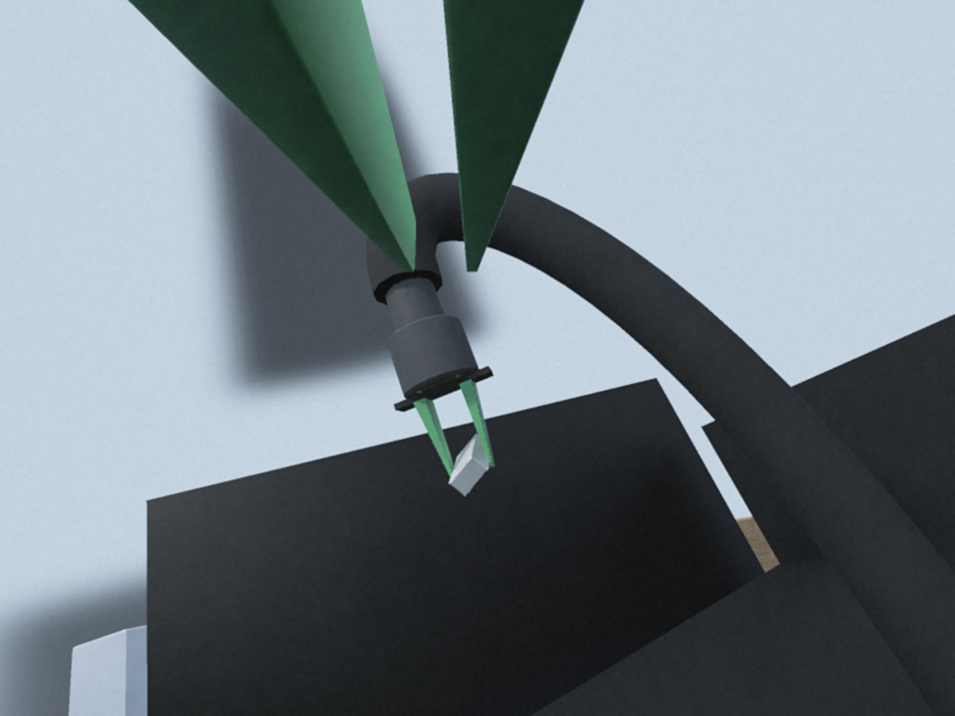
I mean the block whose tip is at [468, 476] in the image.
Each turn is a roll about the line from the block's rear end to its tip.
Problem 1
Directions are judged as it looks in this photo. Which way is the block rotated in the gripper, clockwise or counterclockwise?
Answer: Counterclockwise
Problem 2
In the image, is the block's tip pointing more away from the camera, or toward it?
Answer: Toward
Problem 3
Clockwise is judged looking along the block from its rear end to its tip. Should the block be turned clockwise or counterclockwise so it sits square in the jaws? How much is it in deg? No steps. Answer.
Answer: Counterclockwise, 29°
